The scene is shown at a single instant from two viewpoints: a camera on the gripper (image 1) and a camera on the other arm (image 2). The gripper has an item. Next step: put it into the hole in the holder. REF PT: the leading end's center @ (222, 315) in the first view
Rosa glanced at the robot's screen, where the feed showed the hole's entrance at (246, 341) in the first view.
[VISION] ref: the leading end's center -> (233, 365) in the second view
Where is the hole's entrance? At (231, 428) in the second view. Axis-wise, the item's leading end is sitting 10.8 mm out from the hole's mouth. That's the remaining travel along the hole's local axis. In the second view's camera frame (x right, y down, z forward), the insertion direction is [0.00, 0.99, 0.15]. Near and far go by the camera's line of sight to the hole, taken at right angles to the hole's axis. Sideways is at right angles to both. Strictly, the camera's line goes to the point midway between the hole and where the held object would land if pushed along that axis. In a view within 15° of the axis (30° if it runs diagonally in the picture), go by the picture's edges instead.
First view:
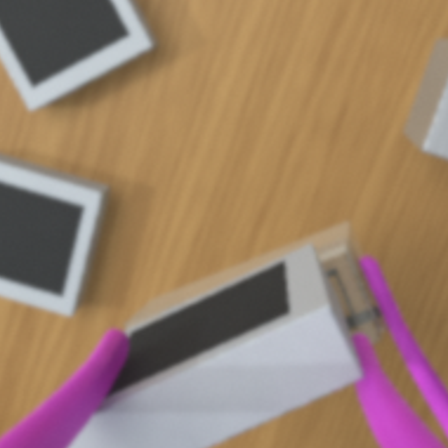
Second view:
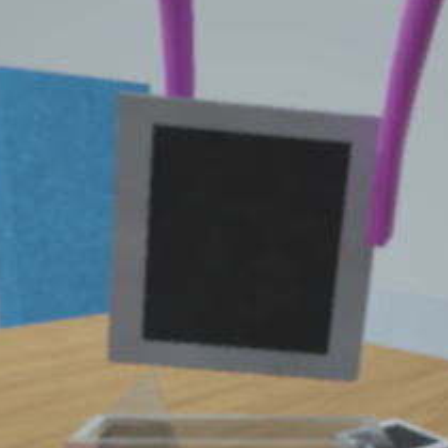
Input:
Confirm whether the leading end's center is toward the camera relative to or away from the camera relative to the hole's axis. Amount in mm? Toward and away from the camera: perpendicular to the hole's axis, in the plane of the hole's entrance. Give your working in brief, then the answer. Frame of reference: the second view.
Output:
The second view: leading end at (233, 365), hole at (231, 428)
The first view: leading end at (222, 315), hole at (246, 341)
Let g be the gap along the axis, d the offset away from the second view's camera, and s the offset to the right in the second view
s ≈ 0.6 mm
In the second view it looks 12.8 mm out along the axis: 0.97 g + 0.25 d = 12.8
In the first view it looks -7.2 mm across the axis (right is positive): -0.78 d + 0.63 s = -7.2
Solving: g = 10.7 mm, d = 9.7 mm
=> Away, 9.7 mm

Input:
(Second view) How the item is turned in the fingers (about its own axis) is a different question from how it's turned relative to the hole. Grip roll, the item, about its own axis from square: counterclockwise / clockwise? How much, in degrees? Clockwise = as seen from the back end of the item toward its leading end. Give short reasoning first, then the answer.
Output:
Across its leading end, its midline runs from (115, 355) to (350, 375)
Square in the fingers, that would run from (136, 346) to (345, 387)
So it's rolled about 27° counterclockwise
=> Counterclockwise, 27 degrees

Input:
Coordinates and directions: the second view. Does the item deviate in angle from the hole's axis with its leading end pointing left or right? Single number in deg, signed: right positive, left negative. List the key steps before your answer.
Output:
Leading end at (233, 365)
50 mm back along its center line: (254, 109)
If it were straight, that would be at (232, 111)
The difference has a component of 22.2 px right
At about 5.21 px/mm, that's 22.2 / 5.21 = 4.3 mm
Its back end leans asin(4.3 / 50) = 5° that way, so its leading end points left
=> -5

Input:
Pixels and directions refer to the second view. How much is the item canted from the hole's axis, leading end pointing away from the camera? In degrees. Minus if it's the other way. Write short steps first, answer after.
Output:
Leading end at (233, 365)
50 mm back along its center line: (254, 109)
If it were straight, that would be at (232, 111)
The difference has a component of 4.0 px toward the camera
At about 1.1 px/mm, that's 4.0 / 1.1 = 3.6 mm
Its back end leans asin(3.6 / 50) = 4° that way, so its leading end points away from the camera
=> 4

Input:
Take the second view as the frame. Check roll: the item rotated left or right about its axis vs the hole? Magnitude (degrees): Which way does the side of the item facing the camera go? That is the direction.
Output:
Right, 3 degrees
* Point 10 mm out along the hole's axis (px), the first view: (240, 354)
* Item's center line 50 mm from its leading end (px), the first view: (202, 407)
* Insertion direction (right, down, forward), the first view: [0.12, -0.12, 0.99]
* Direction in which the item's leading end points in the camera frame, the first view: [0.01, -0.15, 0.99]
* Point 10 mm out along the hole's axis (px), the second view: (230, 377)
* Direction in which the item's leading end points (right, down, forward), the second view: [-0.09, 0.97, 0.22]
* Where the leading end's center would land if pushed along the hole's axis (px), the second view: (233, 416)
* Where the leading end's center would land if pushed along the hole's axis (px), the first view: (230, 304)
